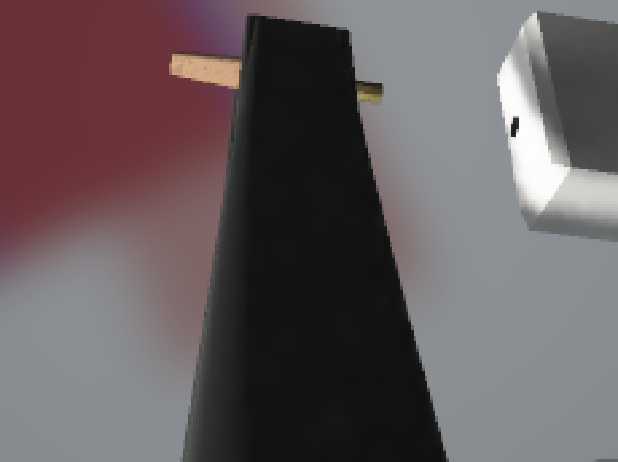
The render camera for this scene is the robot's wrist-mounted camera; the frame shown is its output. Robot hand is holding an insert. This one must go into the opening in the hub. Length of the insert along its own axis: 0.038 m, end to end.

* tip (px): [380, 94]
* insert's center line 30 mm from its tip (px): [218, 69]
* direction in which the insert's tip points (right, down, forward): [0.99, 0.15, 0.08]
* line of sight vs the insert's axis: 79.5°
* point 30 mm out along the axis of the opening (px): [354, 103]
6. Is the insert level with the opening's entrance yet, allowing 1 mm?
no
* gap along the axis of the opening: 25 mm
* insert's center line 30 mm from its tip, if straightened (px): [218, 70]
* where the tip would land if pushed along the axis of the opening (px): [511, 113]
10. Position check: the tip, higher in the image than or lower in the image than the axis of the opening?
higher
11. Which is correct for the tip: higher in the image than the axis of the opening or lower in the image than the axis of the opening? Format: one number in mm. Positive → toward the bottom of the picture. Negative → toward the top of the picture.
-2
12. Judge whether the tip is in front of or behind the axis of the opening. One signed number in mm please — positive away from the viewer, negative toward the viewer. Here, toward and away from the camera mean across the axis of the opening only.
3
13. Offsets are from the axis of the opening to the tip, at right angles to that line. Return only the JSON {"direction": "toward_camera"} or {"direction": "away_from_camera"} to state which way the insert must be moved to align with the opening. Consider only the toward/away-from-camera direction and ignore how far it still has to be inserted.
{"direction": "toward_camera"}
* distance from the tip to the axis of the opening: 4 mm
